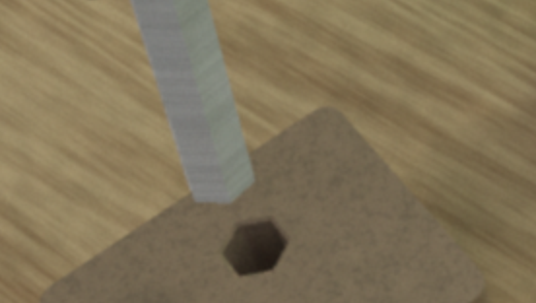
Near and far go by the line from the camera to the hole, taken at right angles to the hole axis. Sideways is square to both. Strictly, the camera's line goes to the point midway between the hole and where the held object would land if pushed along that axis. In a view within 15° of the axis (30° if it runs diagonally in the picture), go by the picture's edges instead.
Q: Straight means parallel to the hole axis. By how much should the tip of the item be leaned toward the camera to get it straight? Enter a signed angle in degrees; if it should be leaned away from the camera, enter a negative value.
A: -10°

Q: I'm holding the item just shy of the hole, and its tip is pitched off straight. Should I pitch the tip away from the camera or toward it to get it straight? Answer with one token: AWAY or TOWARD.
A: AWAY

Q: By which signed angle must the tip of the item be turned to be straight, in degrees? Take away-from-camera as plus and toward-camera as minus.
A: +10°

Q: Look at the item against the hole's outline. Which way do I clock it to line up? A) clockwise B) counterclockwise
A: B

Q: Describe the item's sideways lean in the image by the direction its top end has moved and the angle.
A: Right, 9°

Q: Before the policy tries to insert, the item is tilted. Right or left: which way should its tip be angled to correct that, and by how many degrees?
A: Right, 9 degrees

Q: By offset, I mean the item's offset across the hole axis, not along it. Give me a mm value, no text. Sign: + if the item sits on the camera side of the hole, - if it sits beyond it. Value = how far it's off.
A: -2.4

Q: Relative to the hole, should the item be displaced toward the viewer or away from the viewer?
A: Toward the viewer
